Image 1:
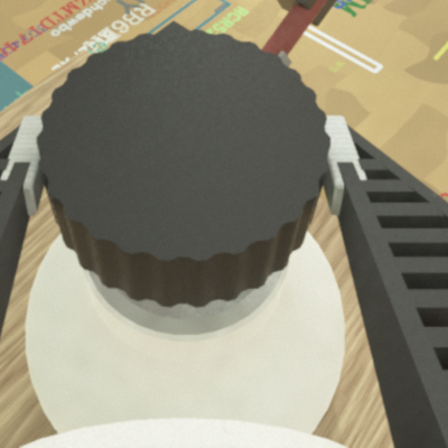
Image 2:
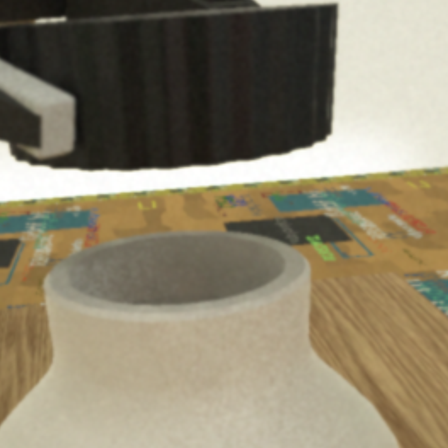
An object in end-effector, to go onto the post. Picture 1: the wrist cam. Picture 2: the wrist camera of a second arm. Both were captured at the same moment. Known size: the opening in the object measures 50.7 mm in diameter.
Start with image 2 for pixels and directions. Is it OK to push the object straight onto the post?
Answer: Yes. It's lined up and straight, so guide it straight on.
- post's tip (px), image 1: (185,234)
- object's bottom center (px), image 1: (183,182)
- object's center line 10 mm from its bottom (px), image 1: (183,154)
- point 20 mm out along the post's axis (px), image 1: (185,187)
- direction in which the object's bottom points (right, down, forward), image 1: [0.00, 0.65, 0.76]
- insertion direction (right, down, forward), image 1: [0.00, 0.65, 0.76]
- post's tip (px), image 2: (176,265)
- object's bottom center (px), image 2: (170,139)
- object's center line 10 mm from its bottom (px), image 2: (166,73)
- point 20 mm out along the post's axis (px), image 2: (169,151)
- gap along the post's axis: 21.9 mm
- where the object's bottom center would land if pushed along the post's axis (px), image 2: (177,265)
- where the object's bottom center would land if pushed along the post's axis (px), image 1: (183,234)

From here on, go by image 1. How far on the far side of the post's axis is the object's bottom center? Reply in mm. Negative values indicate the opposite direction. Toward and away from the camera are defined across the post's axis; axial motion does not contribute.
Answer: 0.1
